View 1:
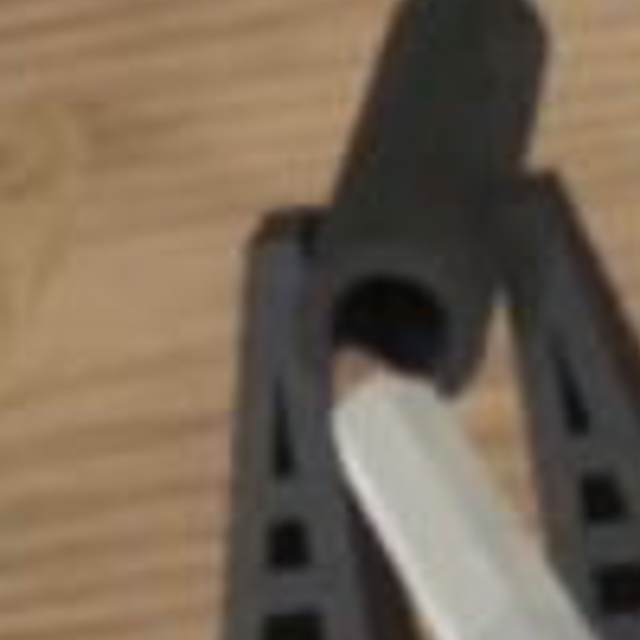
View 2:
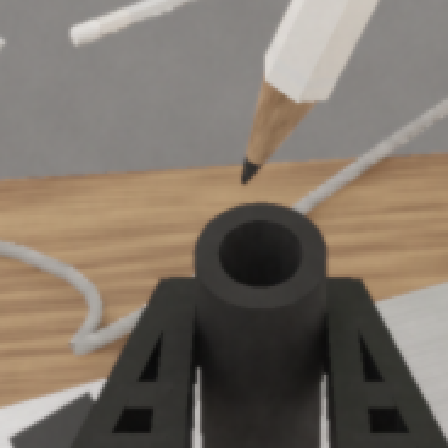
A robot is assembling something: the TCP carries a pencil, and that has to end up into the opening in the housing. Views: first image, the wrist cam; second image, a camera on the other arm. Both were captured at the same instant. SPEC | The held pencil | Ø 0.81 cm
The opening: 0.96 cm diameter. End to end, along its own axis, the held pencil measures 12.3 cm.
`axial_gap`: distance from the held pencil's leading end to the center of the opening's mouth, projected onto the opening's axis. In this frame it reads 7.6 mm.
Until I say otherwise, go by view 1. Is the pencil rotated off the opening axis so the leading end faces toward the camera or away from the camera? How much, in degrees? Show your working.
Leading end at (341,346)
30 mm back along its center line: (438,510)
If it were straight, that would be at (272,572)
The difference has a component of 83.5 px toward the camera
At about 13.28 px/mm, that's 83.5 / 13.28 = 6.3 mm
Its rear end leans asin(6.3 / 30) = 12° that way, so its leading end points away from the camera
Answer: away, 12°

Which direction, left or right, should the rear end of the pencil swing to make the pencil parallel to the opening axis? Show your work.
Leading end at (341,346)
30 mm back along its center line: (438,510)
If it were straight, that would be at (272,572)
The difference has a component of 141.5 px right
At about 15.41 px/mm, that's 141.5 / 15.41 = 9.2 mm
Its rear end leans asin(9.2 / 30) = 18° that way, so its leading end points left
Answer: left

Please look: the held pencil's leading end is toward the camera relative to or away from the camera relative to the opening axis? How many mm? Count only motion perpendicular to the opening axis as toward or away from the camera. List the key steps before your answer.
View 1: leading end at (341,346), opening at (389,330)
View 2: leading end at (243,182), opening at (260,253)
Let g be the gap along the axis, d the offset away from view 1's camera, and s the offset to the right in view 1
s ≈ -3.1 mm
In view 1 it looks 2.0 mm out along the axis: 0.49 g + 0.87 d + 0.01 s = 2.0
In view 2 it looks 7.5 mm out along the axis: 0.67 g - 0.67 d - 0.33 s = 7.5
Solving: g = 7.7 mm, d = -2.0 mm
Answer: toward, 2.0 mm

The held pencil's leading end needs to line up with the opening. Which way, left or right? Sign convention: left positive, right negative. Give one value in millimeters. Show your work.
Leading end at (341,346), opening at (389,330)
Gap along the axis ≈ 7.6 mm
Pushed straight in, it lands at (355,297)
Its miss has a component of 41.4 px left
Scale that way ≈ 13.23 px/mm
Offset = 41.4 / 13.23 = 3.1 mm
Answer: -3.1
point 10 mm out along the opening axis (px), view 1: (371,396)
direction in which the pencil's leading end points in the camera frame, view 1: [-0.36, -0.21, 0.91]
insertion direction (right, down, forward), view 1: [0.00, -0.33, 0.94]
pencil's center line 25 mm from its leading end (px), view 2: (330,8)
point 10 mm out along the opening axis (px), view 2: (260,187)
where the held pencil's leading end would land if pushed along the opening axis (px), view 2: (244,231)
